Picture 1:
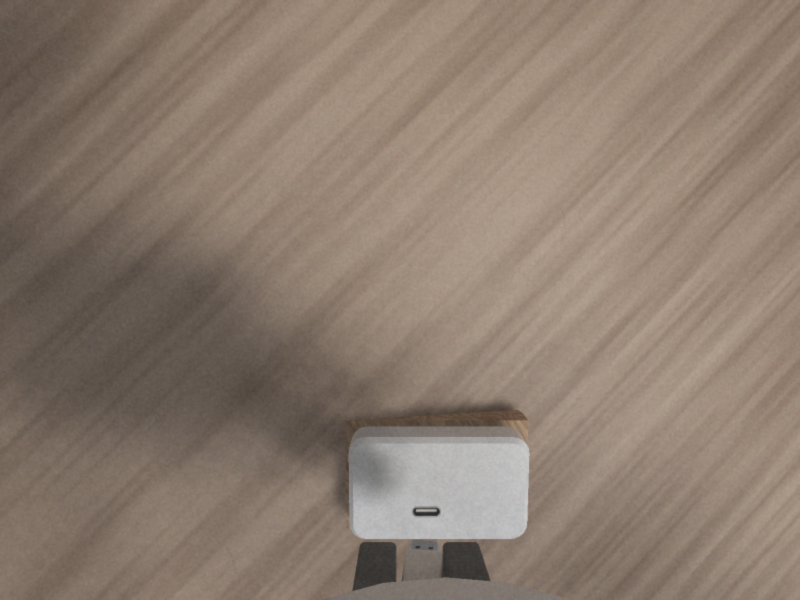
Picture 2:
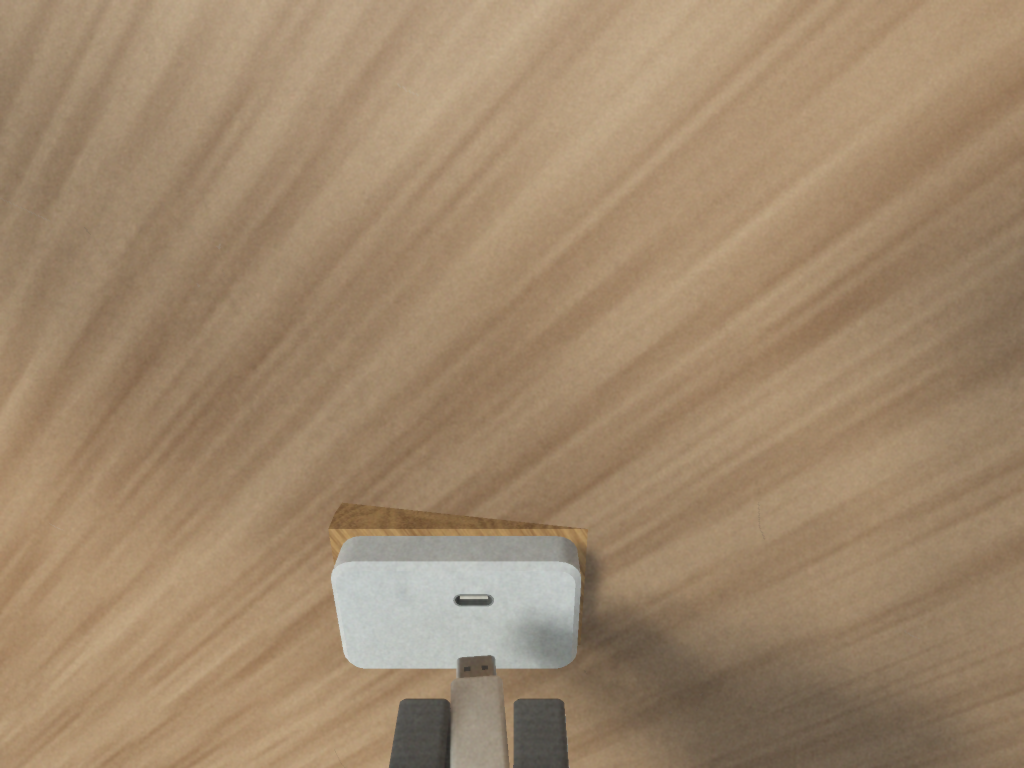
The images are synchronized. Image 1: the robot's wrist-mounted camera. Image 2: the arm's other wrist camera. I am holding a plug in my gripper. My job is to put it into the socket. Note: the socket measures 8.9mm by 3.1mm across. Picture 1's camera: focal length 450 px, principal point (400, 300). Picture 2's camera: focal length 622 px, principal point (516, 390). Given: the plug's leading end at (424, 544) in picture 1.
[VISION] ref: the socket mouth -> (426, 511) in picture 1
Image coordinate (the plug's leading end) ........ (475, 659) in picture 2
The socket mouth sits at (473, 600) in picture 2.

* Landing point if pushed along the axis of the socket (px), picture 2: (479, 600)
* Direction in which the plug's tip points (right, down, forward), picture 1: [0.09, -0.11, 0.99]
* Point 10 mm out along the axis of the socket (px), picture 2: (470, 633)

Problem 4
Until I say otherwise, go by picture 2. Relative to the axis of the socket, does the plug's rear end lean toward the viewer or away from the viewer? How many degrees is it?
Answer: Toward, 0.8 deg

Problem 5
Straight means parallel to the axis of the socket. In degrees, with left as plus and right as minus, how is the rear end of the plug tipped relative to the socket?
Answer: -5.1°

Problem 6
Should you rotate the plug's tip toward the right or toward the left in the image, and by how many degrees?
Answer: Toward the right, 5.1°
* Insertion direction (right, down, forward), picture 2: [0.00, -0.44, 0.90]
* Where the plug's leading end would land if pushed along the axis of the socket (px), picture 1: (421, 511)
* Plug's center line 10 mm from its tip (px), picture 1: (423, 568)
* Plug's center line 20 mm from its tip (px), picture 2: (479, 748)

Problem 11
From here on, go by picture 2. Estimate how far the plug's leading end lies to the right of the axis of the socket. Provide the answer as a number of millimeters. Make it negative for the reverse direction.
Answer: 1.5
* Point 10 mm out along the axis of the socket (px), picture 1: (428, 530)

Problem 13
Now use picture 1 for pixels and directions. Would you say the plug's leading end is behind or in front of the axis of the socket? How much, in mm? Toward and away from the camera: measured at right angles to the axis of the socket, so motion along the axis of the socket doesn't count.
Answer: In front, 0.2 mm
